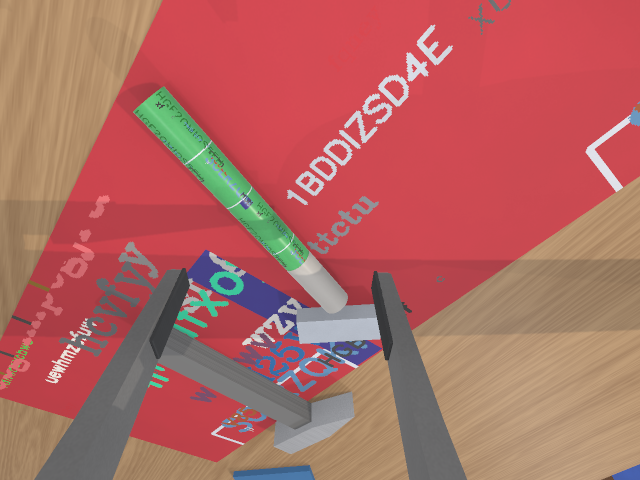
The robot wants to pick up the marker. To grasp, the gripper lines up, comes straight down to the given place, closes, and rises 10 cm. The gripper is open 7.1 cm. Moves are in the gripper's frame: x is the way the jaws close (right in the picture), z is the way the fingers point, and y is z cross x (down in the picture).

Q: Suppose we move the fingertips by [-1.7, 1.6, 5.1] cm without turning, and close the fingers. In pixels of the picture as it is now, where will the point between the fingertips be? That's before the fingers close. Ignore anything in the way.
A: [257, 235]

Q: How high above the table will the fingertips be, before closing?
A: 0.4 cm

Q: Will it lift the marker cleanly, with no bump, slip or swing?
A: Yes.

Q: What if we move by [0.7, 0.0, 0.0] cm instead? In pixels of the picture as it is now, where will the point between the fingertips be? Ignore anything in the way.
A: [298, 278]

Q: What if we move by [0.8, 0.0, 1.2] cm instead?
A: [301, 258]

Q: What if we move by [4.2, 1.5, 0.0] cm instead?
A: [382, 307]

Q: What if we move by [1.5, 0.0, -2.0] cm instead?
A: [320, 317]
